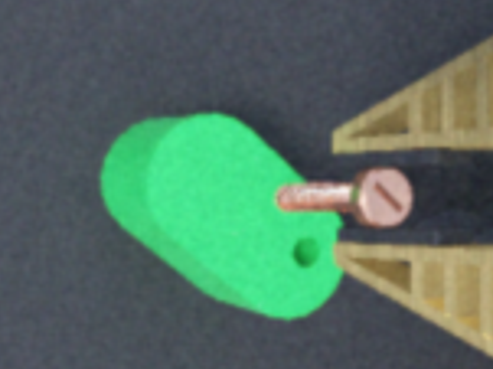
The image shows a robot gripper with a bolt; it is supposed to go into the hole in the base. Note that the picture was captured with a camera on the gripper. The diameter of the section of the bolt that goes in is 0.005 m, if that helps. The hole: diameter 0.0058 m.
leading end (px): (286, 198)
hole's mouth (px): (306, 252)
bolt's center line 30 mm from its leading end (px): (383, 197)
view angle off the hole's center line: 31.1 degrees
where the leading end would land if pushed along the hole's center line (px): (282, 197)
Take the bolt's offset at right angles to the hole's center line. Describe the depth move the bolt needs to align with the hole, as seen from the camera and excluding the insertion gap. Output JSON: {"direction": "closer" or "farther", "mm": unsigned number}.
{"direction": "farther", "mm": 6.5}
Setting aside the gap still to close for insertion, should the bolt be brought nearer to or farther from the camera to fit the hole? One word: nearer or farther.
farther
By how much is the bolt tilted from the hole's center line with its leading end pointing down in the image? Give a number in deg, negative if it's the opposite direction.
2.8
